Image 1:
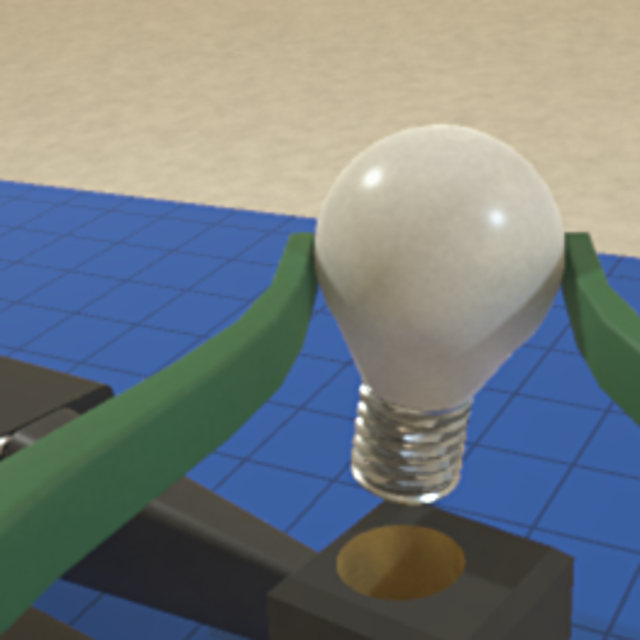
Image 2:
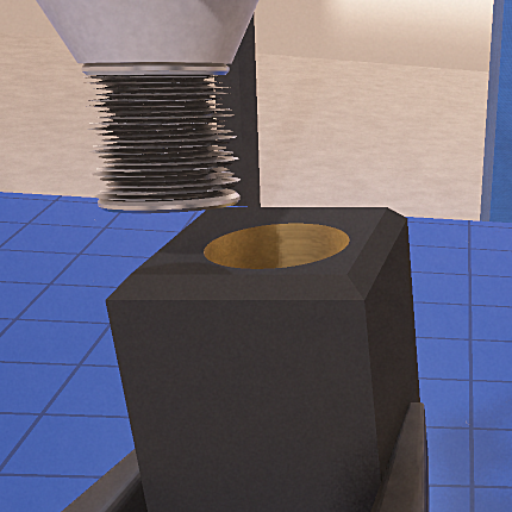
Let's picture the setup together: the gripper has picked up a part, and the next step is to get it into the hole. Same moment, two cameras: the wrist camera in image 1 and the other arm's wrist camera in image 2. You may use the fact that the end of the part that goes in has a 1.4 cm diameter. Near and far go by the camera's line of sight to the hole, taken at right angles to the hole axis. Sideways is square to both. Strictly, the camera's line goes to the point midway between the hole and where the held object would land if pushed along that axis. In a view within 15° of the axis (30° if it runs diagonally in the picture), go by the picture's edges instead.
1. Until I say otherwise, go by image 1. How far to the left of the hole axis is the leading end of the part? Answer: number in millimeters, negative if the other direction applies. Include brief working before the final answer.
Leading end at (404, 473), hole at (400, 560)
Gap along the axis ≈ 6.0 mm
Pushed straight in, it lands at (404, 514)
Its miss has a component of 4.7 px to the right
Scale that way ≈ 8.1 px/mm
Offset = 4.7 / 8.1 = 0.6 mm
So: -0.6
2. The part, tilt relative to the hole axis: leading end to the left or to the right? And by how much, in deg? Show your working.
Leading end at (404, 473)
30 mm back along its center line: (438, 258)
If it were straight, that would be at (400, 248)
The difference has a component of 37.2 px to the right
At about 8.68 px/mm, that's 37.2 / 8.68 = 4.3 mm
Its tail end leans asin(4.3 / 30) = 8° that way, so its leading end points to the left
So: Left, 8°
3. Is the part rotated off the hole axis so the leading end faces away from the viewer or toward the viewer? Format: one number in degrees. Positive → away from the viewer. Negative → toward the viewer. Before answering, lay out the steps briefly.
If it were straight, the part would be seen about 59° from end-on
It's seen about 55° from end-on
Its tail end leans 59 - 55 = 4° toward the viewer, so its leading end points away from the viewer
So: 4
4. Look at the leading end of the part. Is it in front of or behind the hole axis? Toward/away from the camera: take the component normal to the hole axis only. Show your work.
Image 1: leading end at (404, 473), hole at (400, 560)
Image 2: leading end at (171, 205), hole at (277, 244)
Let g be the gap along the axis, d the offset away from image 1's camera, and s the offset to the right in image 1
s ≈ 0.6 mm
In image 1 it looks 10.7 mm out along the axis: 0.82 g + 0.57 d = 10.7
In image 2 it looks -9.9 mm across the axis (right is positive): -0.96 d - 0.29 s = -9.9
Solving: g = 6.0 mm, d = 10.1 mm
So: Behind
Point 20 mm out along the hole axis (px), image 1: (398, 411)
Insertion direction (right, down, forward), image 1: [0.01, 0.93, 0.36]
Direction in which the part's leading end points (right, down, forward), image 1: [-0.14, 0.89, 0.44]
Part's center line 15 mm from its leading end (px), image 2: (155, 53)
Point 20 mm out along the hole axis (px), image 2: (254, 57)
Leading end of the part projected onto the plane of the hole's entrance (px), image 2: (180, 260)
